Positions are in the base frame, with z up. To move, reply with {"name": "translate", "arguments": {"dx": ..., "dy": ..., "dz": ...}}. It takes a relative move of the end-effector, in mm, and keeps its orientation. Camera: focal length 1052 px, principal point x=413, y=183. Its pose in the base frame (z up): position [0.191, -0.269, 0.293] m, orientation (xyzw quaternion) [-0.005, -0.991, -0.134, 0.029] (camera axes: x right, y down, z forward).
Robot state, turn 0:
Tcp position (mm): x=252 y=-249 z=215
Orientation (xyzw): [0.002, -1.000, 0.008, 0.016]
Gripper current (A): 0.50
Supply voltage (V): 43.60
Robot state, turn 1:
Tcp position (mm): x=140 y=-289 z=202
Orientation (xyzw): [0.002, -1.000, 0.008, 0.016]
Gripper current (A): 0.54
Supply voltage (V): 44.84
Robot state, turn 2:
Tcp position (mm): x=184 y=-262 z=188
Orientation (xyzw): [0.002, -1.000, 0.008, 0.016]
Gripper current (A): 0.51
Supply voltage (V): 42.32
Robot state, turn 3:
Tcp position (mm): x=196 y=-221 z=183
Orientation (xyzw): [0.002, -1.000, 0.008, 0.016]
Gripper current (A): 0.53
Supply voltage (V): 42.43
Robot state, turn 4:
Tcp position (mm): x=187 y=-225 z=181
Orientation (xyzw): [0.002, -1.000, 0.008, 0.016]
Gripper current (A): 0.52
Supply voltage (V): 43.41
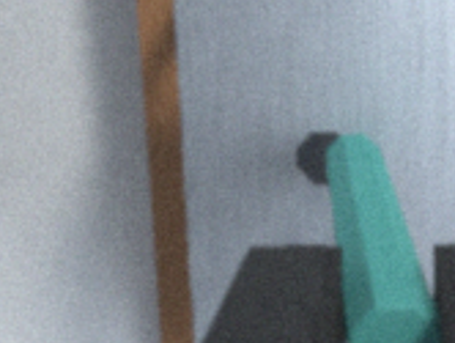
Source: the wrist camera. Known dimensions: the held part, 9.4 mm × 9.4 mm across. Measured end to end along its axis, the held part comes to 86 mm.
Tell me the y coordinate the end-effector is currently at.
-225 mm
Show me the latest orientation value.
[0.002, -1.000, 0.008, 0.016]
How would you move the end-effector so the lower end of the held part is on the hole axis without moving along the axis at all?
{"name": "translate", "arguments": {"dx": 5, "dy": 0, "dz": 0}}
